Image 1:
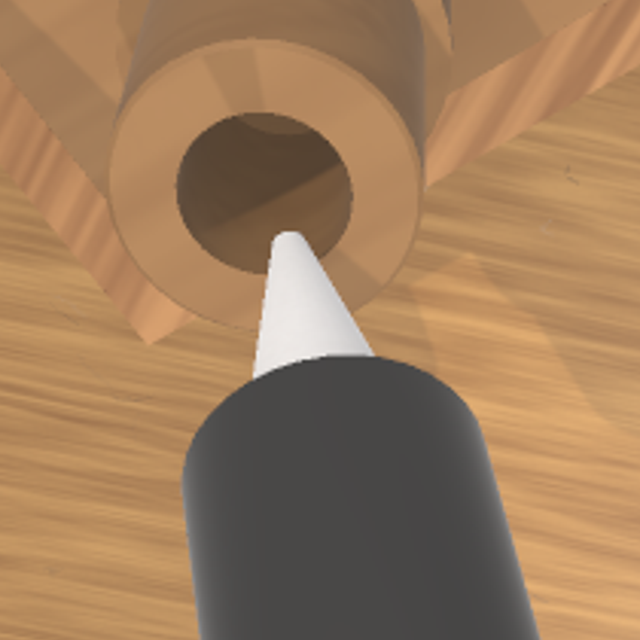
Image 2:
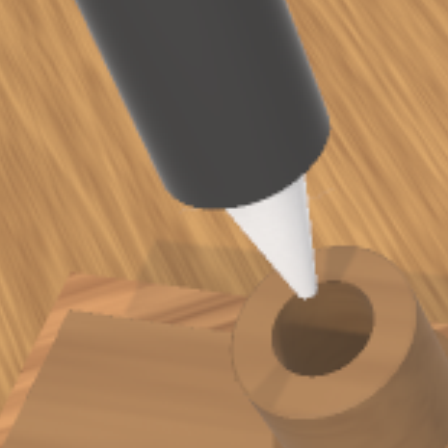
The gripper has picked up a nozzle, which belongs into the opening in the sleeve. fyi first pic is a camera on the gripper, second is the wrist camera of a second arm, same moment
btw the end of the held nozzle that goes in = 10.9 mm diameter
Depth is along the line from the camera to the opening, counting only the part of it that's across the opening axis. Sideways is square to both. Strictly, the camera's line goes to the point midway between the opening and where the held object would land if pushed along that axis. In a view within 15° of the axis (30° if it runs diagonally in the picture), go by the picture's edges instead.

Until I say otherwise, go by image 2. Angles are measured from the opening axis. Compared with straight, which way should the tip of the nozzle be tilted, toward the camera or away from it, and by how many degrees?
Away from the camera, 11°
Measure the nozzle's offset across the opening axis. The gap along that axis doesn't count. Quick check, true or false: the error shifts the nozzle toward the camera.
False
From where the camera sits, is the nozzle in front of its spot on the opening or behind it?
behind
